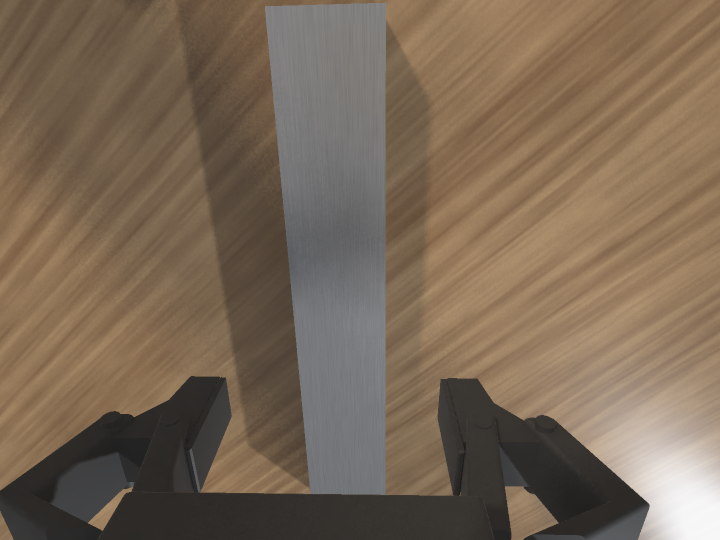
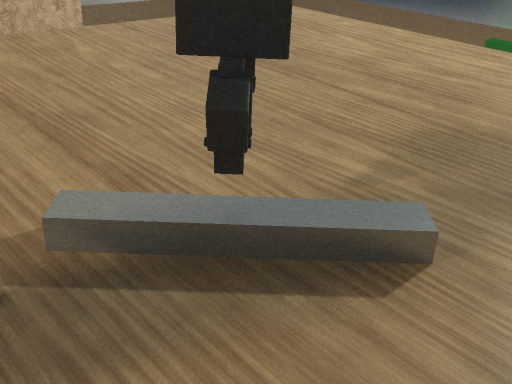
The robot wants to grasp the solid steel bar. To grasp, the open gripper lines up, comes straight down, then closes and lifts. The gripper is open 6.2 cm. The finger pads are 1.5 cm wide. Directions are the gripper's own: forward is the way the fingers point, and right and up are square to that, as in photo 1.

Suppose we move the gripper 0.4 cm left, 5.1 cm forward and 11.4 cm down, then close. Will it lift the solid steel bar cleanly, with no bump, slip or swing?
No

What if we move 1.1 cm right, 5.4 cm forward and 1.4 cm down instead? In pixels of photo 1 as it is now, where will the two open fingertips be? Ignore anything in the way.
[296, 339] and [444, 340]

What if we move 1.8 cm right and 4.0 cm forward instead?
[307, 328] and [471, 328]

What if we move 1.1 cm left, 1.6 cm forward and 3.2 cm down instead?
[221, 437] and [394, 439]

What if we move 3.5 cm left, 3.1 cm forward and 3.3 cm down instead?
[175, 412] and [332, 413]

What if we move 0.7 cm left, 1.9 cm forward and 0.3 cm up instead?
[223, 351] and [409, 352]

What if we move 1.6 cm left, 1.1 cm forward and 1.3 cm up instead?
[182, 339] and [383, 340]

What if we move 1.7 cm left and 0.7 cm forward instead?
[182, 381] and [380, 383]
